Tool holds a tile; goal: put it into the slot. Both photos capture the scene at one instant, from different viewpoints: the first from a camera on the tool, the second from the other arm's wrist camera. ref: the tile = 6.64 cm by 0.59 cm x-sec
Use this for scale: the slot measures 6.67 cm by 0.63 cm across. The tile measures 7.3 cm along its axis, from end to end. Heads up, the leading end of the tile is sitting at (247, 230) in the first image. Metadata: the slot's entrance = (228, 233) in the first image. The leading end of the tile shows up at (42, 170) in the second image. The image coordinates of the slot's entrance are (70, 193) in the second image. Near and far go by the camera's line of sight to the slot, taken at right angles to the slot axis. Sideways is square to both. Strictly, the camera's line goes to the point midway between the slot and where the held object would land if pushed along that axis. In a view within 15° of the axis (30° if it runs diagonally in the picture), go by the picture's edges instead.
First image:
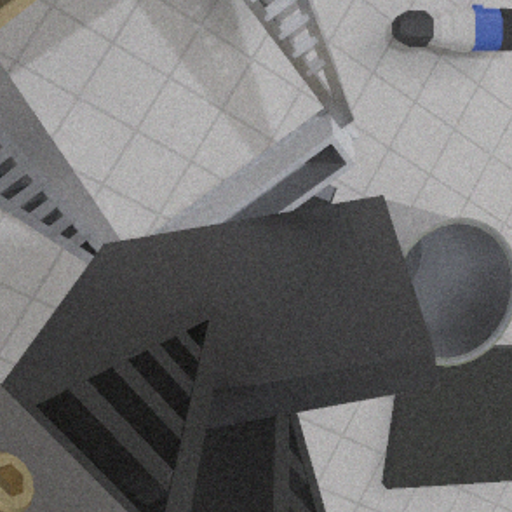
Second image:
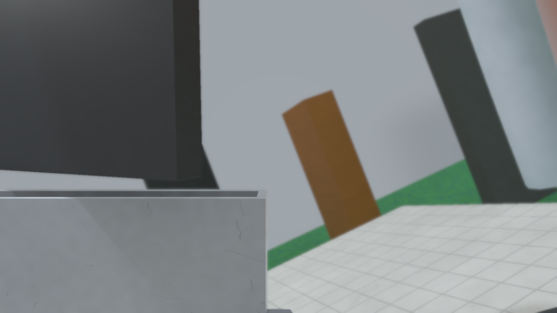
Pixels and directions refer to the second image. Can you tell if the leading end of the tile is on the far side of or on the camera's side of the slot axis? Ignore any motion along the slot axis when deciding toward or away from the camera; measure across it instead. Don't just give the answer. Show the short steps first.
The second image: leading end at (42, 170), slot at (70, 193)
The first image: leading end at (247, 230), slot at (228, 233)
Let g be the gap along the axis, d the offset away from the second image's camera, and s the offset to the right in the second image
s ≈ -4.2 mm
In the second image it looks 4.5 mm out along the axis: 0.99 g + 0.15 d = 4.5
In the first image it looks 3.9 mm across the axis (right is positive): 0.99 d - 0.12 s = 3.9
Solving: g = 4.0 mm, d = 3.4 mm
Final answer: far side

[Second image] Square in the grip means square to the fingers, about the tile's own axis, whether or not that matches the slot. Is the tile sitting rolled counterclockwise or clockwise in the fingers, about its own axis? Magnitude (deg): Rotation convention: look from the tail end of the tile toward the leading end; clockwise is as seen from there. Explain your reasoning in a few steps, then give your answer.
Across its leading end, its midline runs from (26, 171) to (57, 168)
Square in the fingers, that would run from (33, 172) to (51, 168)
So it's rolled about 26° clockwise
Final answer: 26° clockwise

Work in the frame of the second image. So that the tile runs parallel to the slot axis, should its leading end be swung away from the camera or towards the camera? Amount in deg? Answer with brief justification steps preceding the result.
If it were straight, the tile would be seen about 84° from end-on
It's seen about 85° from end-on
Its tail end leans 85 - 84 = 1° away from the camera, so its leading end points towards the camera
Final answer: 1° away

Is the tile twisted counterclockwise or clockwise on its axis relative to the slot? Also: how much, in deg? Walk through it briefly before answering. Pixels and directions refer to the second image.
Across its leading end, its midline runs from (26, 171) to (57, 168)
Matched to the slot, that would run from (33, 172) to (51, 168)
So it's rolled about 27° clockwise
Final answer: 27° clockwise
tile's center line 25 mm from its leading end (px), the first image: (237, 273)
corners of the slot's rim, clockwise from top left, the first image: (112, 301), (331, 143), (347, 163), (129, 320)
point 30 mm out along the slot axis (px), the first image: (210, 284)
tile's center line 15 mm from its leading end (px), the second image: (39, 86)
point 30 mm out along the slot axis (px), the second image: (63, 21)
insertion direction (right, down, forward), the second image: [0.00, 1.00, 0.08]
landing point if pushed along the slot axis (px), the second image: (43, 192)
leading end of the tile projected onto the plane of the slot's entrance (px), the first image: (248, 224)
